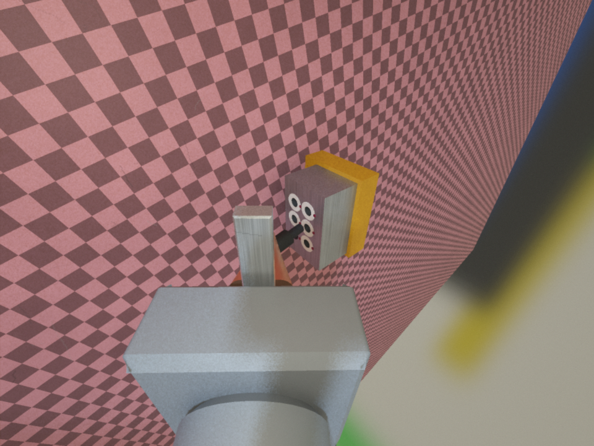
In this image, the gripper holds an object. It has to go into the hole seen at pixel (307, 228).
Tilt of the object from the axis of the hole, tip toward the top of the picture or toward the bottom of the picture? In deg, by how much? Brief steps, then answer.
Tip at (301, 226)
10 mm back along its center line: (289, 235)
If it were straight, that would be at (288, 233)
The difference has a component of 2.5 px toward the bottom of the picture
At about 1.75 px/mm, that's 2.5 / 1.75 = 1.4 mm
Its rear end leans asin(1.4 / 10) = 8° that way, so its tip points toward the top of the picture
Final answer: 8° up

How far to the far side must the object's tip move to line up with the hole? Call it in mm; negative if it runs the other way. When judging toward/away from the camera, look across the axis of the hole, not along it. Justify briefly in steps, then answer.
Tip at (301, 226), hole at (307, 228)
Gap along the axis ≈ 6.4 mm
Pushed straight in, it lands at (309, 222)
Its miss has a component of 4.5 px to the near side
Scale that way ≈ 0.89 px/mm
Offset = 4.5 / 0.89 = 5.1 mm
Final answer: 5.1
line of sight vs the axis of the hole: 57°
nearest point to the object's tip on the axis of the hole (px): (299, 232)
